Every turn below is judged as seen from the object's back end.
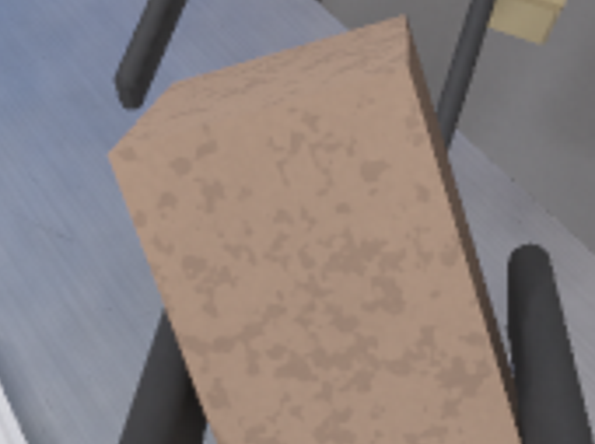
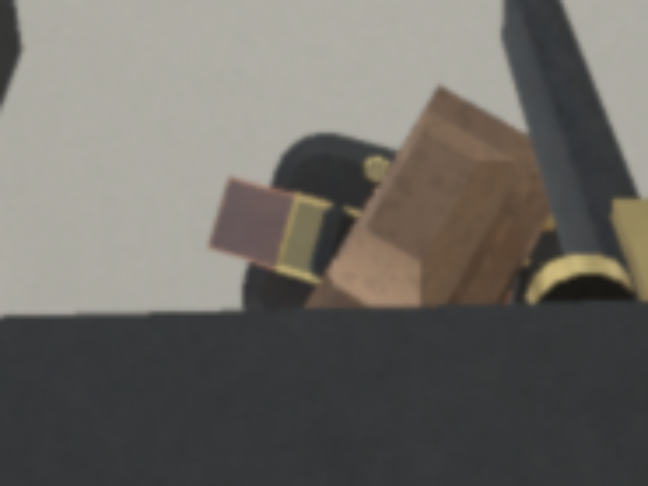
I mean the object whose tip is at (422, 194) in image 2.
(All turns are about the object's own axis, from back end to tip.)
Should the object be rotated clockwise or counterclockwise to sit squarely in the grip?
clockwise
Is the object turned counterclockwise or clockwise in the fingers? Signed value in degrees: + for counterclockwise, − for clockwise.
15.4
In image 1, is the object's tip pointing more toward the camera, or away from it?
away
